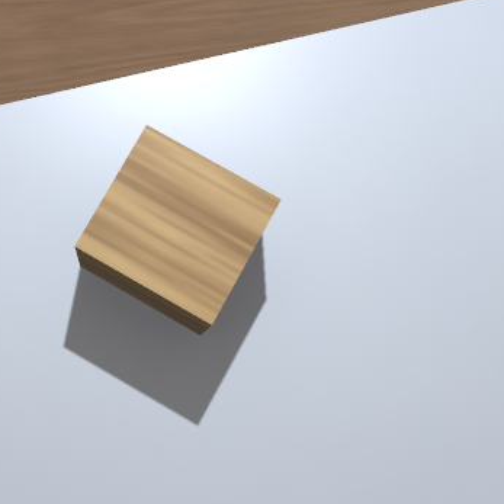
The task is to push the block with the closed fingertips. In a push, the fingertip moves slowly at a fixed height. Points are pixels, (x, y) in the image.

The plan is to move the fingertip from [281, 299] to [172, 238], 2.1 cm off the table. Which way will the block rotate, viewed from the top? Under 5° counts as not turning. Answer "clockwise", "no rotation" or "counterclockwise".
no rotation
